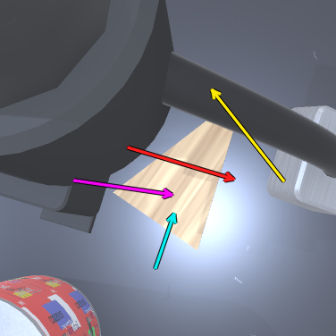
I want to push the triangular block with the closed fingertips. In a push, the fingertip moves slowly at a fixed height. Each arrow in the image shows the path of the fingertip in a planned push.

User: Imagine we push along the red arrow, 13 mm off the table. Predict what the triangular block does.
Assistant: It slides, and turns clockwise by about 25° (seen from above).
